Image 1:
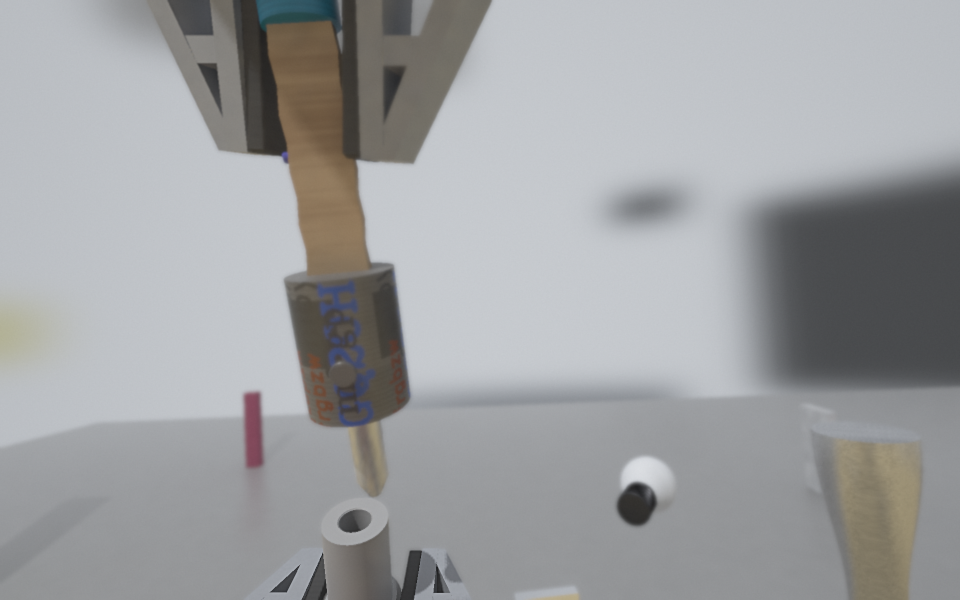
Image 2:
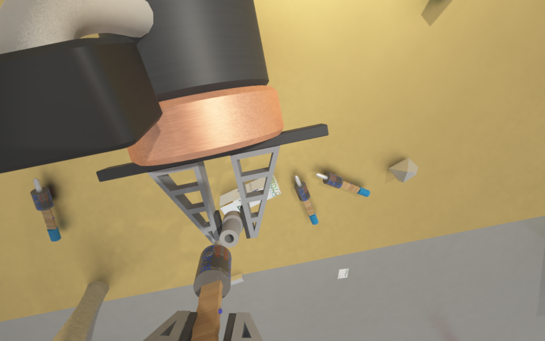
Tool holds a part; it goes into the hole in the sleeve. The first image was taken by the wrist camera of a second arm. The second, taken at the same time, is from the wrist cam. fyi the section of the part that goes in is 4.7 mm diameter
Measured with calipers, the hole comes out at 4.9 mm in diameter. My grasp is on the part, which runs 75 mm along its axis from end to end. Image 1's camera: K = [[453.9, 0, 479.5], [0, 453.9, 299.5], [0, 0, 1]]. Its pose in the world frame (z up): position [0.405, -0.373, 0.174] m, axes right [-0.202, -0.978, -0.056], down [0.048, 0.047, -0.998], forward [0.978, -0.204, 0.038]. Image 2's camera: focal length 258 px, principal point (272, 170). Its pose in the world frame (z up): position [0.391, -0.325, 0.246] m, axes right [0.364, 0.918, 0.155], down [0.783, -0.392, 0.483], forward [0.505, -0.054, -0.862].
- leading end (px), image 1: (375, 492)
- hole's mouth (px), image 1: (355, 519)
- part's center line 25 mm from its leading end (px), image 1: (349, 327)
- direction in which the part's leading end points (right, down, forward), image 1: [0.08, 0.97, 0.23]
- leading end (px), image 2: (218, 242)
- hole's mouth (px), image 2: (229, 238)
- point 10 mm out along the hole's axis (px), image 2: (226, 248)
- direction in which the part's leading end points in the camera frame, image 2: [-0.13, -0.24, 0.96]
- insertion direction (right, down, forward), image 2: [-0.04, -0.22, 0.97]
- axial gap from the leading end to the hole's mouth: 6.9 mm
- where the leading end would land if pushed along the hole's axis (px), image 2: (220, 235)
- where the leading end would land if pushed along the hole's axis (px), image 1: (377, 532)
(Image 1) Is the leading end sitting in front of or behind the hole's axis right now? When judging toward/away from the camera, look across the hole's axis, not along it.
in front
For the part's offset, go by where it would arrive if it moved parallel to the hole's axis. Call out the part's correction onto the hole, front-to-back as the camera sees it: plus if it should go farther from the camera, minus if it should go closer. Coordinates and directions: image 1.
+3.7 mm
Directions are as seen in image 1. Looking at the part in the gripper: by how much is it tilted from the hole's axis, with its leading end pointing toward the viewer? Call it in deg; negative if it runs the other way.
3
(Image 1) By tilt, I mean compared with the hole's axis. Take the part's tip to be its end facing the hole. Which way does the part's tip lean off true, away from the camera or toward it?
Toward
